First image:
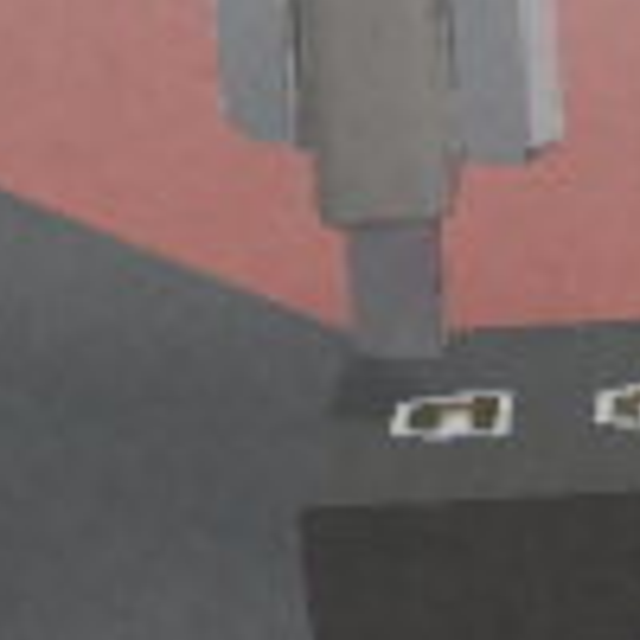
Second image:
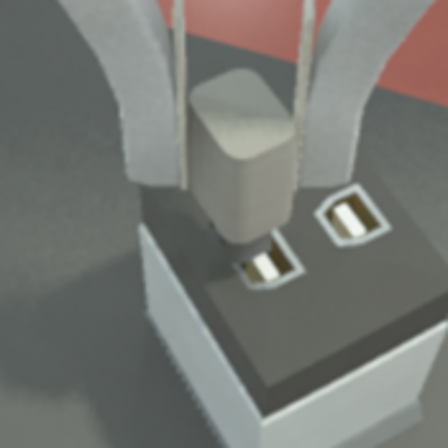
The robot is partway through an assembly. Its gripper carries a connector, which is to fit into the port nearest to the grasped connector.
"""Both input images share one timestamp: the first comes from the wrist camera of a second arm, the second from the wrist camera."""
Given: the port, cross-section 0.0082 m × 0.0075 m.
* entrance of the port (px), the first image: (452, 416)
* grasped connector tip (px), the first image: (402, 345)
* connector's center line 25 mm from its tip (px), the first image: (376, 47)
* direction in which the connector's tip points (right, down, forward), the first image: [0.05, 0.99, 0.16]
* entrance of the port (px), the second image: (263, 260)
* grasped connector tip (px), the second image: (237, 242)
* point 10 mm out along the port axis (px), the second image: (266, 227)
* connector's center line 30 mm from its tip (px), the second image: (241, 122)
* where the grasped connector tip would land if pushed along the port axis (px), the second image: (237, 260)
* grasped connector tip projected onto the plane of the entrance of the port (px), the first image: (409, 410)
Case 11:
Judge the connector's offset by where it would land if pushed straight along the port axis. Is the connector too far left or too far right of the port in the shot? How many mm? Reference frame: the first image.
Left, 3 mm
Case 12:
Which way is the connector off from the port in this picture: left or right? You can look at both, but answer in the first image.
left
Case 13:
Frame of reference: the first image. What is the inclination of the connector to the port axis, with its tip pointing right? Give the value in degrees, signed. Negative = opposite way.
0.0
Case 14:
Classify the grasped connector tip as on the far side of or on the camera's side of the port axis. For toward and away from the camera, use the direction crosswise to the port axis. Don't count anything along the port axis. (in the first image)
far side
